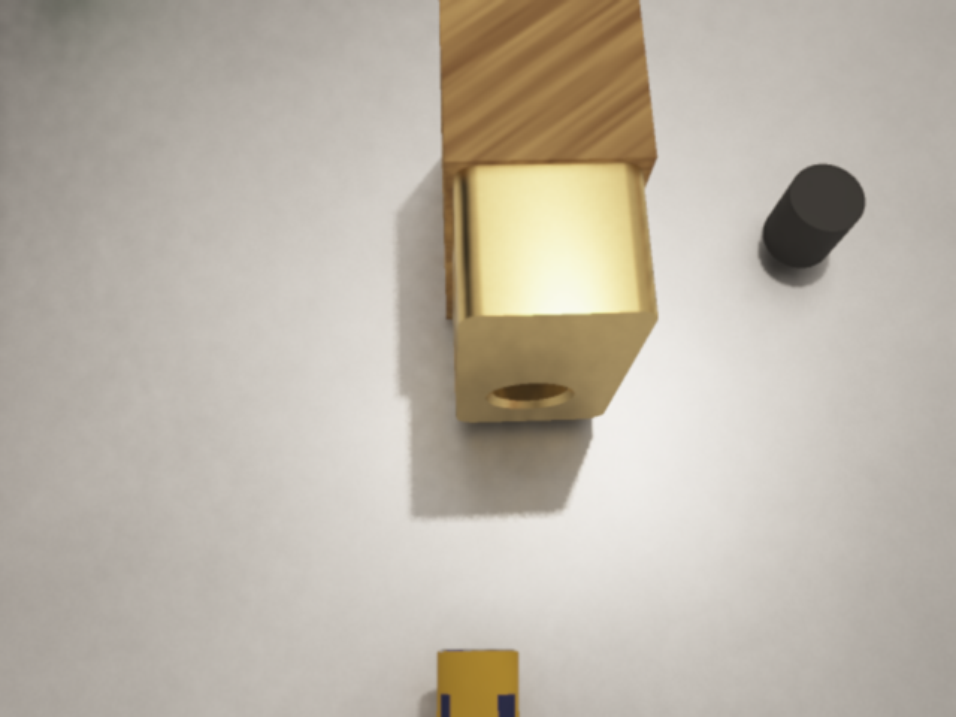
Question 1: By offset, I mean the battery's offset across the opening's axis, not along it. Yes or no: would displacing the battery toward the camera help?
No
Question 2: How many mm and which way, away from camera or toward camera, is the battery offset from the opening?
3 mm toward the camera.
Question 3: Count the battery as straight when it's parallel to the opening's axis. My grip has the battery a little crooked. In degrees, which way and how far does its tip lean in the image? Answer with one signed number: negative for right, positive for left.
-2°
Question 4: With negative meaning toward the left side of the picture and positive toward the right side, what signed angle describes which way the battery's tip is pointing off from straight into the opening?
+2°
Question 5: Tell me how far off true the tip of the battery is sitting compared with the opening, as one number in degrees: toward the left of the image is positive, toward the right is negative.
-2°
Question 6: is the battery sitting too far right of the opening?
no
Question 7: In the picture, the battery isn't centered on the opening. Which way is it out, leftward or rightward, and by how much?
Leftward, 12 mm
